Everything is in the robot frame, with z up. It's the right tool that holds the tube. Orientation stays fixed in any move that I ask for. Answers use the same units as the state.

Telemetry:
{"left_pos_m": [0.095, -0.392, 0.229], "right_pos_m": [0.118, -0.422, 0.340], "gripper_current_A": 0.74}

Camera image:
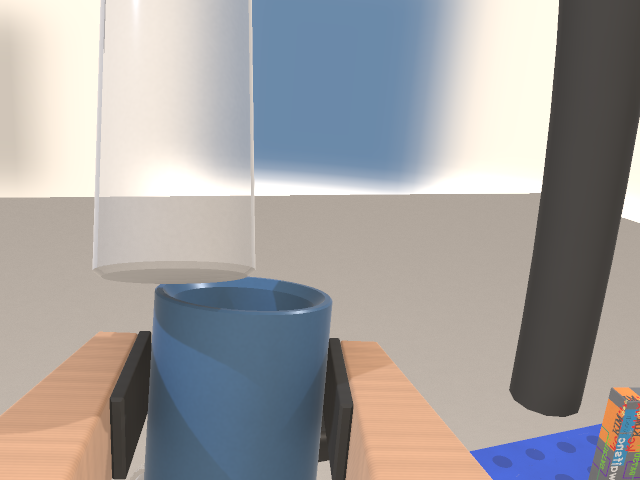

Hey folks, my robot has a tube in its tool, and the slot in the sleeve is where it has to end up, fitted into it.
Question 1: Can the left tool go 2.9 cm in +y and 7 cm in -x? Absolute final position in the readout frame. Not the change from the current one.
[0.025, -0.363, 0.229]
